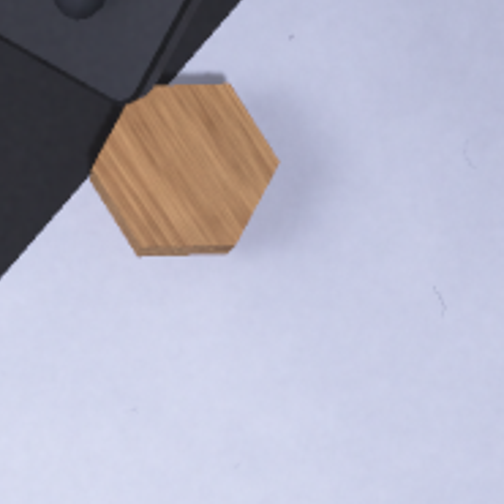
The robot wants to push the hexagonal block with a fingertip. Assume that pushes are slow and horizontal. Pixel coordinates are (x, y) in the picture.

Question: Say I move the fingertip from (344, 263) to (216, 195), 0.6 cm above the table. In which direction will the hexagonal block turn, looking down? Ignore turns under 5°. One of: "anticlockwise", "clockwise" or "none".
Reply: none
